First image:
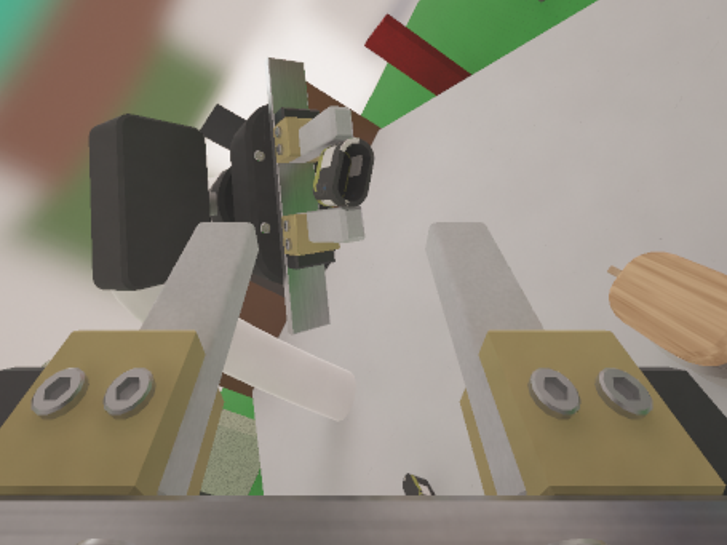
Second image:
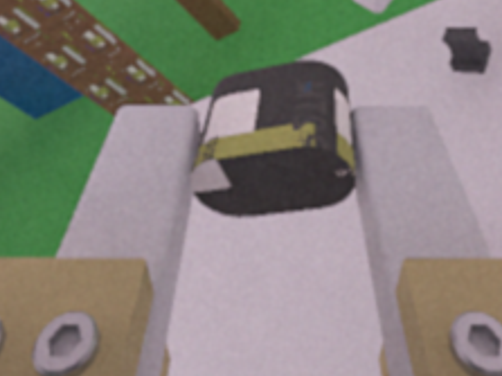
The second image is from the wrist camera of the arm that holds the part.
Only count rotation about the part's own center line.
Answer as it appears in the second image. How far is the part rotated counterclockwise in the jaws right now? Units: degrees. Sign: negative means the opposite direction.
18
